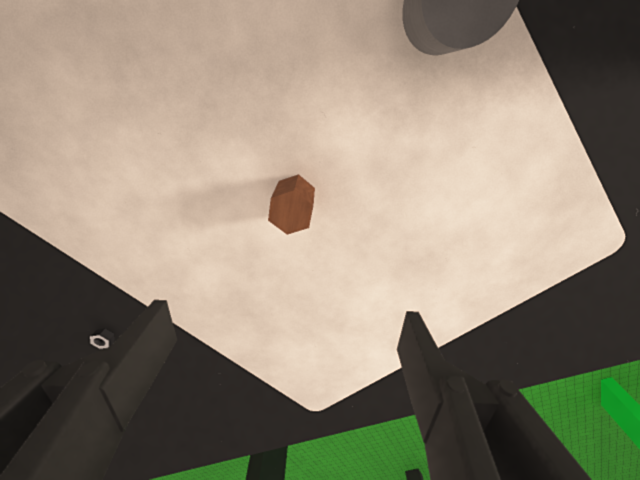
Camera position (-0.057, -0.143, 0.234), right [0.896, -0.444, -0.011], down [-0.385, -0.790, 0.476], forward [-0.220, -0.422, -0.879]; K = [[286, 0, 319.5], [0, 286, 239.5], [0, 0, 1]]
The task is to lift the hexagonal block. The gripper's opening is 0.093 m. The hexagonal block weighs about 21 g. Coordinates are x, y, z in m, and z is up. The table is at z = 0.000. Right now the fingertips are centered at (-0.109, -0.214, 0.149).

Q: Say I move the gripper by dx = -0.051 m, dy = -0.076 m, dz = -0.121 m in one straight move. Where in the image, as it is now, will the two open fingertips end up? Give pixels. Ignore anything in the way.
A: (243, 299) and (343, 303)

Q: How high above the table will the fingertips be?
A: 0.027 m

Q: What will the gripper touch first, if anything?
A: Nothing
